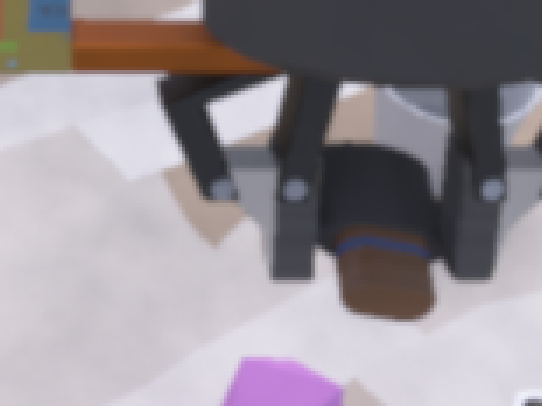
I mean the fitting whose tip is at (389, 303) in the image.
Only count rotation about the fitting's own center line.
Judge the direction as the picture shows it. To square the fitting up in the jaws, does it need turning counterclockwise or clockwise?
Counterclockwise

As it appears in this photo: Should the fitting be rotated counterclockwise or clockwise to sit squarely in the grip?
Counterclockwise

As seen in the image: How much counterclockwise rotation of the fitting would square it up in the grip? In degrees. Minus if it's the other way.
15.9

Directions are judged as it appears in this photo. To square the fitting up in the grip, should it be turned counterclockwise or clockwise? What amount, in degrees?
Counterclockwise, 15.9 deg
